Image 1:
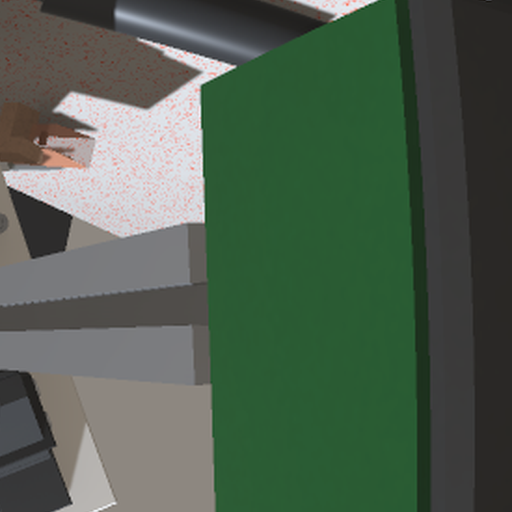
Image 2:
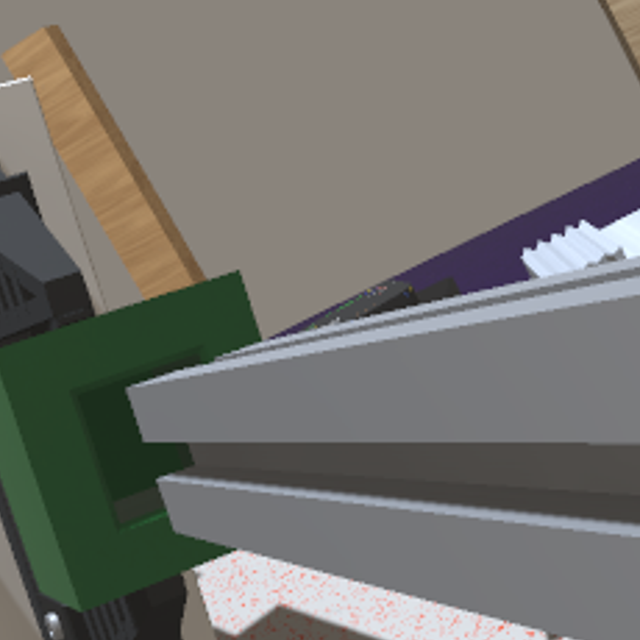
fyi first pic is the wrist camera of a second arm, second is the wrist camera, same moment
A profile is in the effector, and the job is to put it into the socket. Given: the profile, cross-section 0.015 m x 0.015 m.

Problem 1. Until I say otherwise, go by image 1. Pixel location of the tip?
(257, 301)
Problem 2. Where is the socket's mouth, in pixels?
(379, 297)
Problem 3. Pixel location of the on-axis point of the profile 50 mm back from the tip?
(56, 315)
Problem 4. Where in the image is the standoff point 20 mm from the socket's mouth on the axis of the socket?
(248, 301)
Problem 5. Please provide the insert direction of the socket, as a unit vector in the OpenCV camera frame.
[0.46, -0.01, -0.89]
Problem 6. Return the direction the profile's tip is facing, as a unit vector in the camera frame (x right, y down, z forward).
[0.52, -0.03, -0.85]
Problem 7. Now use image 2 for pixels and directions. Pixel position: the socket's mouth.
(162, 437)
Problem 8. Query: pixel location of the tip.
(219, 435)
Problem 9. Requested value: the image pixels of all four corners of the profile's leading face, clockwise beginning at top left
(125, 388), (263, 341), (308, 481), (174, 531)
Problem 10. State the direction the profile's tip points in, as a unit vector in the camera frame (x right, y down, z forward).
[-0.26, -0.02, 0.97]
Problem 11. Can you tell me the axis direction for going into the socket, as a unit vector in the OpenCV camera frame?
[-0.33, -0.02, 0.94]
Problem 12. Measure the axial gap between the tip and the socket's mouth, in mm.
18.4 mm
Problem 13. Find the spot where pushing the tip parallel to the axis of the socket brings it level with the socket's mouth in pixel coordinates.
(162, 437)
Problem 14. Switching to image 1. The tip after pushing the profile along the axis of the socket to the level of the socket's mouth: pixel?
(380, 297)
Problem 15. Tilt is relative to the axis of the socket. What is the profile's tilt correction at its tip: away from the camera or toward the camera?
The tip needs 4° toward the camera.
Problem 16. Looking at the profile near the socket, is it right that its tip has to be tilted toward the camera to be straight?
Yes
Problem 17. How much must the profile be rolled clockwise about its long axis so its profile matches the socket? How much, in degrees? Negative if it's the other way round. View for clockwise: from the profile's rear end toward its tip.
0
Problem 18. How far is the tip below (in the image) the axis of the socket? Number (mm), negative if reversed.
0.0
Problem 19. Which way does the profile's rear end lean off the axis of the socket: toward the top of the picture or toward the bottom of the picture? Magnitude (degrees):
Down, 1°
